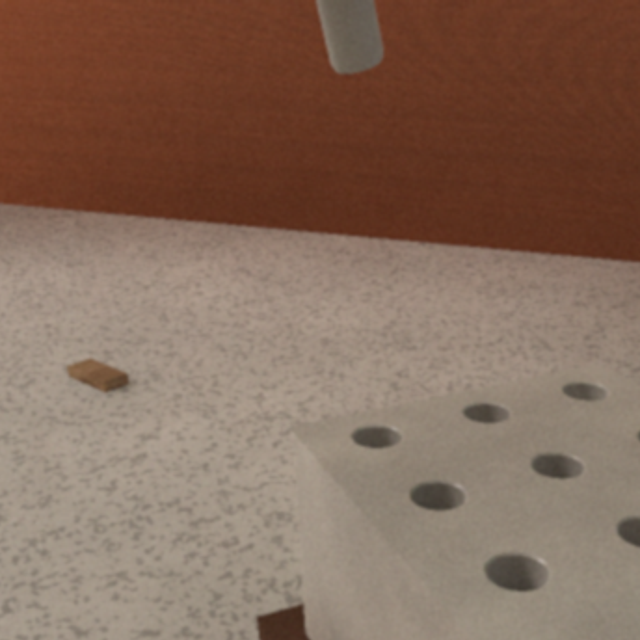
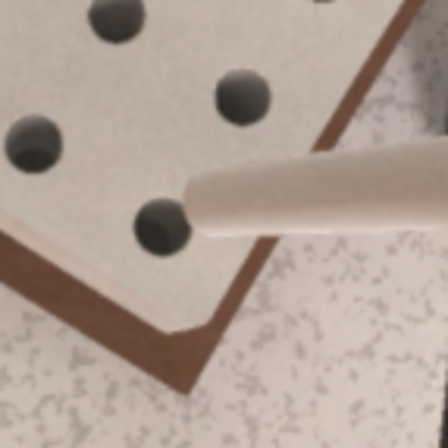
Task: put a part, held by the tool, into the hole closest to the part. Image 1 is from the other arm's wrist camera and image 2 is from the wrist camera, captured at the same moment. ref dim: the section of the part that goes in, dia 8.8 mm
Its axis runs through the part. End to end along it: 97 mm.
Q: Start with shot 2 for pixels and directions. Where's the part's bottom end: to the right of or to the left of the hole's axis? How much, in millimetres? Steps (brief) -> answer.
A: Bottom at (211, 201), hole at (162, 226)
Gap along the axis ≈ 66.8 mm
Pushed straight in, it lands at (166, 242)
Its miss has a component of 3.8 px to the right
Scale that way ≈ 5.77 px/mm
Offset = 3.8 / 5.77 = 0.7 mm
=> right, 0.7 mm

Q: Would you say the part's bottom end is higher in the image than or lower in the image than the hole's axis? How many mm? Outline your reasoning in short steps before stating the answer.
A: Bottom at (211, 201), hole at (162, 226)
Gap along the axis ≈ 66.8 mm
Pushed straight in, it lands at (166, 242)
Its miss has a component of 16.2 px toward the bottom of the picture
Scale that way ≈ 5.91 px/mm
Offset = 16.2 / 5.91 = 2.7 mm
=> lower, 2.7 mm

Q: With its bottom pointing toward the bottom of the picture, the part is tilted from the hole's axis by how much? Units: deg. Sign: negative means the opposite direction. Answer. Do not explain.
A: -3

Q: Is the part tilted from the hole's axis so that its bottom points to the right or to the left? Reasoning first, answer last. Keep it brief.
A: Bottom at (211, 201)
50 mm back along its center line: (413, 185)
If it were straight, that would be at (272, 146)
The difference has a component of 145.9 px to the right
At about 10.15 px/mm, that's 145.9 / 10.15 = 14.4 mm
Its tail end leans asin(14.4 / 50) = 17° that way, so its bottom points to the left
=> left
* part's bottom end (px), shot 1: (358, 63)
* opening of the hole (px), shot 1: (377, 436)
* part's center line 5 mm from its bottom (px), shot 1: (351, 29)
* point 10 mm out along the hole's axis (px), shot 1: (376, 390)
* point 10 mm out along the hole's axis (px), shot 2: (167, 221)
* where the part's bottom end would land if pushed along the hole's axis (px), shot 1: (364, 433)
